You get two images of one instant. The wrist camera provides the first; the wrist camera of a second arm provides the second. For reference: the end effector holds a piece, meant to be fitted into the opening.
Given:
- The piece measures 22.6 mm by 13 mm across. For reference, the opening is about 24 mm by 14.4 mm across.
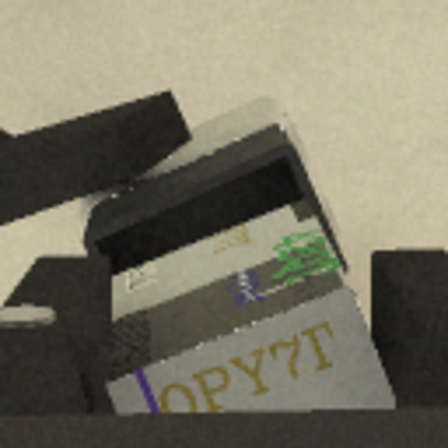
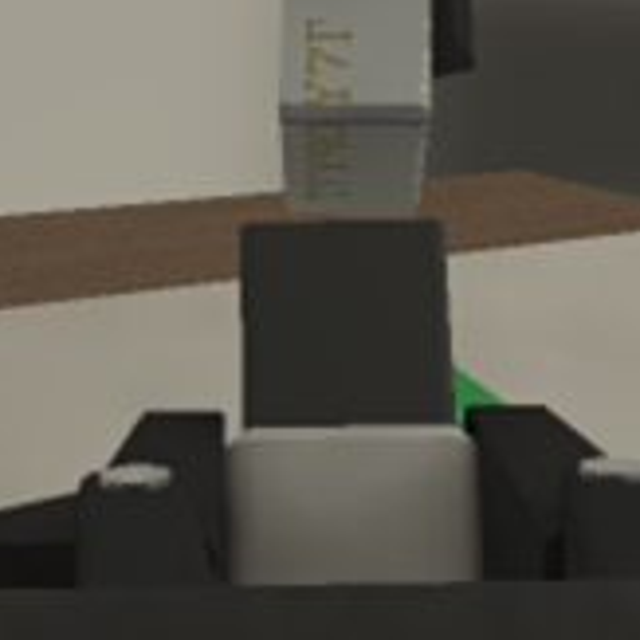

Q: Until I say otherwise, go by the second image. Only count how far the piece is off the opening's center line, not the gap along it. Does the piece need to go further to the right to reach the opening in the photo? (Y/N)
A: N
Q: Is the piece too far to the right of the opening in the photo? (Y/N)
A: Y
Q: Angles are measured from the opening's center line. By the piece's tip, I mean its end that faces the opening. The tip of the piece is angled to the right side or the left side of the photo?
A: It is angled to the left side.
